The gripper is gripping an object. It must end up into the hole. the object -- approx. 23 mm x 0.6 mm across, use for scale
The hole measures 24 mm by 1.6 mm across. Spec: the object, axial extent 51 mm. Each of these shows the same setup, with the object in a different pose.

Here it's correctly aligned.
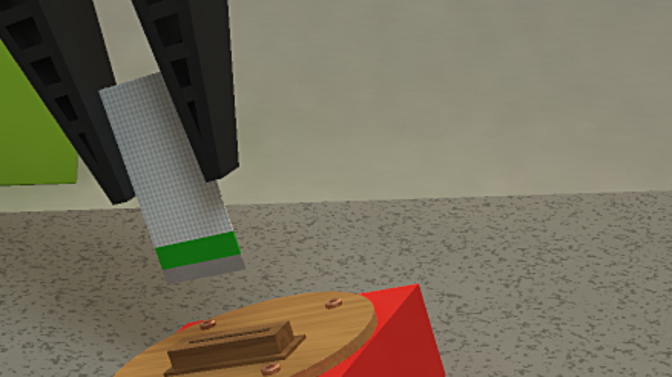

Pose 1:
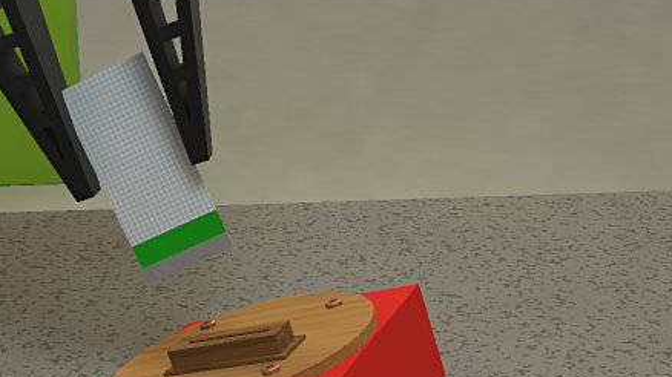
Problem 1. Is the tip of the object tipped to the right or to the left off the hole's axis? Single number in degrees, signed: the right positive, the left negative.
6.1
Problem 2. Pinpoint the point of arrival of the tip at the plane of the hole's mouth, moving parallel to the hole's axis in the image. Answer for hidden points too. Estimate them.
[217, 341]

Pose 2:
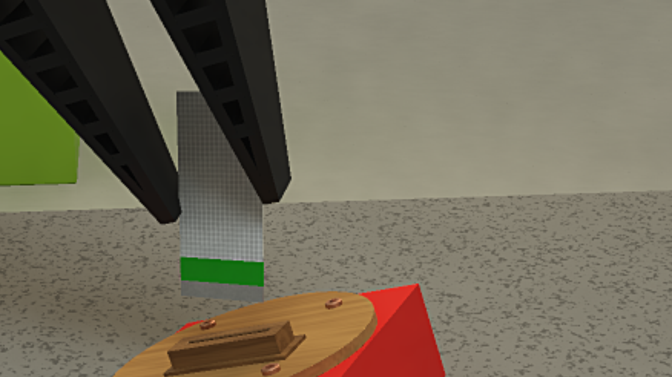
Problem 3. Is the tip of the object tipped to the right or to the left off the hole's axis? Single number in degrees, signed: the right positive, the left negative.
-17.6
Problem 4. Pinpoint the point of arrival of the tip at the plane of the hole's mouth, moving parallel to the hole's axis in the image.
[233, 333]

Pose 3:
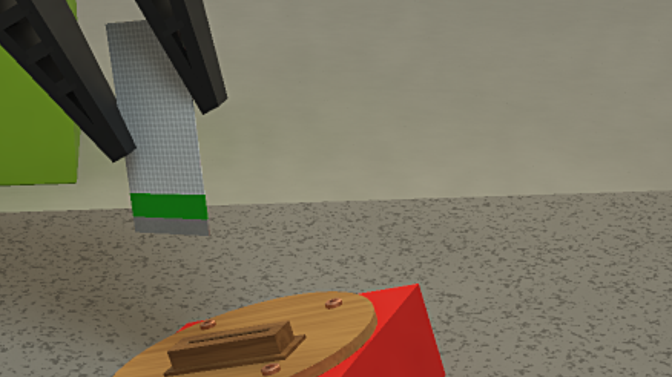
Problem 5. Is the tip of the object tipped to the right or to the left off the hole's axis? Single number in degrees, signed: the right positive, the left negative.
-11.3
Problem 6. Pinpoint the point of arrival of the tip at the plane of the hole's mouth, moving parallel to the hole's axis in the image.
[210, 343]

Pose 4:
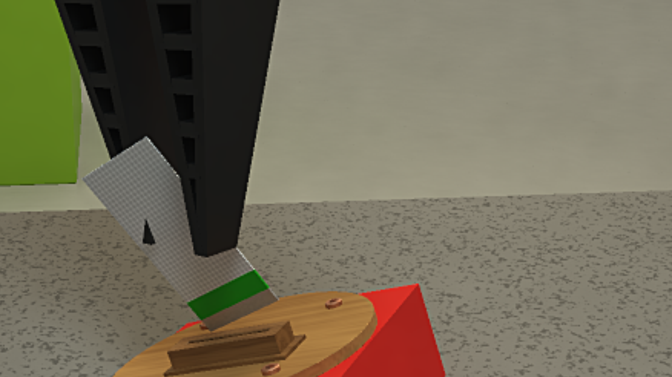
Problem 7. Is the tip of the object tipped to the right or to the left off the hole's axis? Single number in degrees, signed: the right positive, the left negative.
19.7
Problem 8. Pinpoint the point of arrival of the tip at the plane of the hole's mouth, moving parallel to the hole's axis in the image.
[249, 331]

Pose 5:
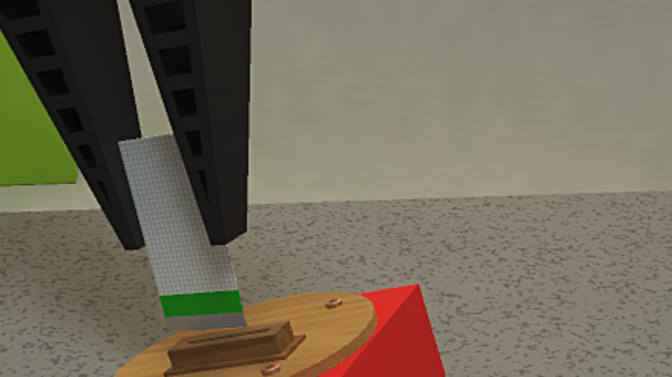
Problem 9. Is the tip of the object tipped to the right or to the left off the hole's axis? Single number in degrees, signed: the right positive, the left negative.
-4.6
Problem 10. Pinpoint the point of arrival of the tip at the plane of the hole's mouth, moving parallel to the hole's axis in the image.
[209, 335]

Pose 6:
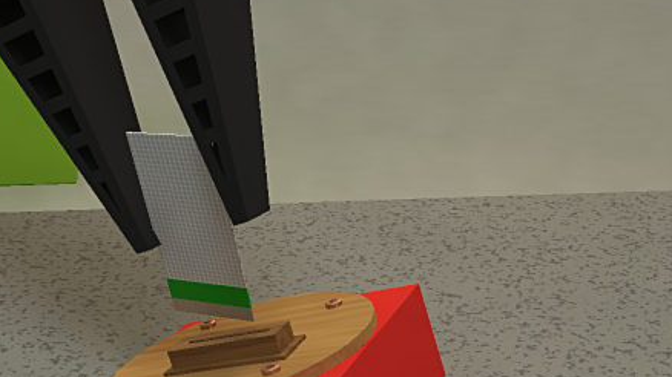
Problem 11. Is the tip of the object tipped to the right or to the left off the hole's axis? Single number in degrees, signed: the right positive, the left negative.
-4.0
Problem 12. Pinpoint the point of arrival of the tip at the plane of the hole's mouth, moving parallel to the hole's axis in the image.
[221, 336]

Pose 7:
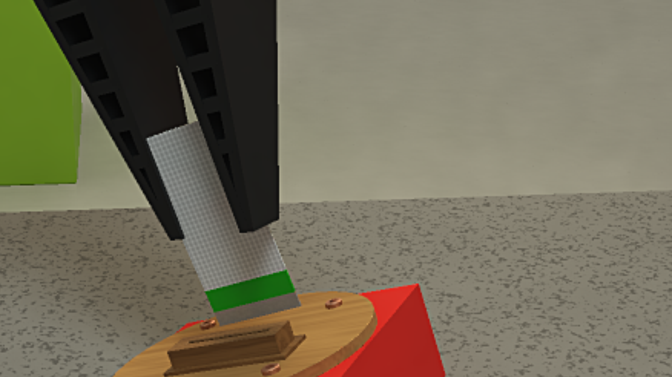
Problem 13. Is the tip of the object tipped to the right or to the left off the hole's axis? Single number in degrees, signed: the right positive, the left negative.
4.4
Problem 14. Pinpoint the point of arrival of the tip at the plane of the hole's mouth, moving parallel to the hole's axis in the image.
[263, 326]
